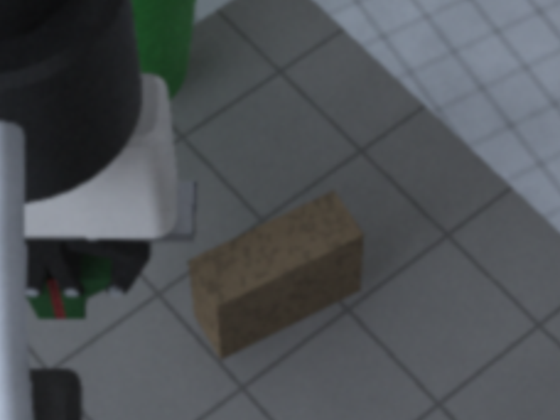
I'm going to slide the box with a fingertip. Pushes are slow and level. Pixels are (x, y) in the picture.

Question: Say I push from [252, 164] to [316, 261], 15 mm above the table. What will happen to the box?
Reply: It slides, and turns clockwise by about 30° (seen from above).
